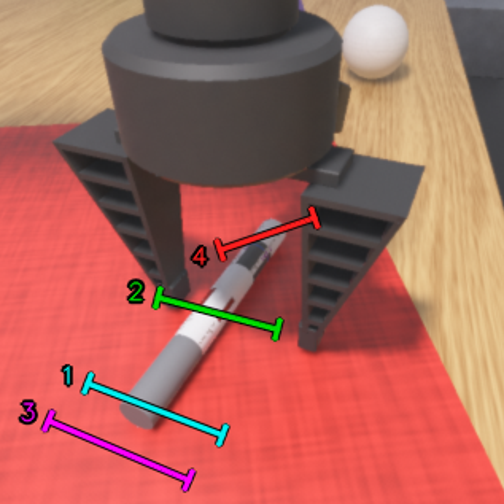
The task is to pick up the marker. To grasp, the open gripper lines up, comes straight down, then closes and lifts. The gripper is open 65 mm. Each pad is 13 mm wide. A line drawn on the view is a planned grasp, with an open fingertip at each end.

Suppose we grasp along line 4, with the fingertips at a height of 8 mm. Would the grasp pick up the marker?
No
